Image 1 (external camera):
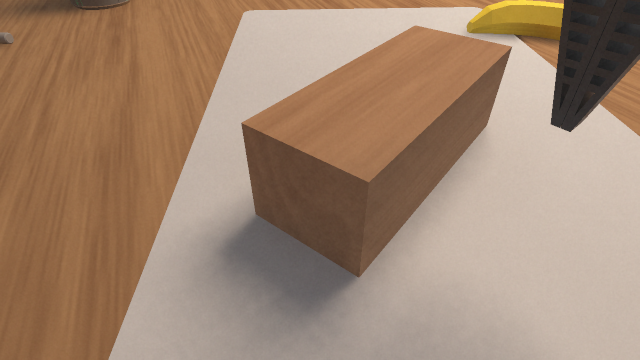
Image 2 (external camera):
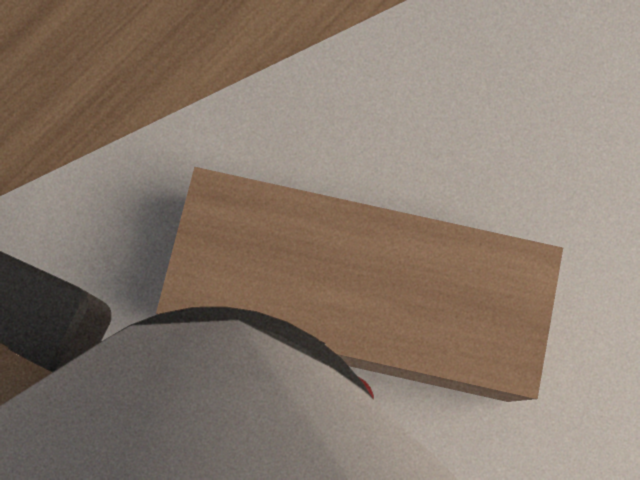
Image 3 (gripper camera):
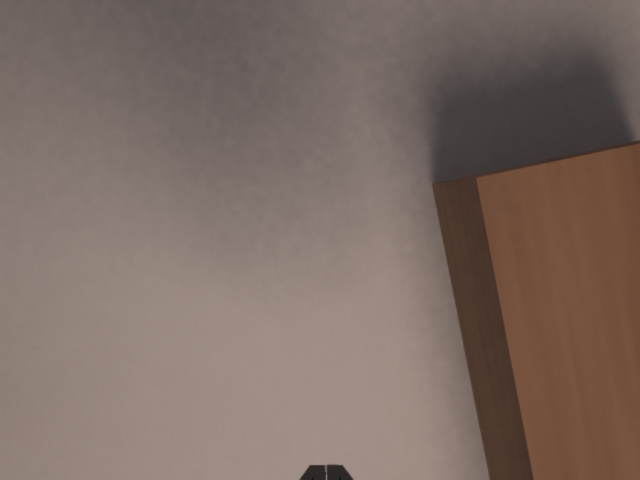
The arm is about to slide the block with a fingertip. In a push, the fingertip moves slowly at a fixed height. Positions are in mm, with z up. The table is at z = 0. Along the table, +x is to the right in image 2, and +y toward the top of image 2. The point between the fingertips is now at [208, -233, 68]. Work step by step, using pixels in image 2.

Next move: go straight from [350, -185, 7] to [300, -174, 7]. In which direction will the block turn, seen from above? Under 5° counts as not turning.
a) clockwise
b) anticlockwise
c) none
Center of mass: [358, 289]
Path: [575, 345] to [468, 321]
The line of the push goes through the center of mass.
That leaves almost no lever to turn it.
Answer: c
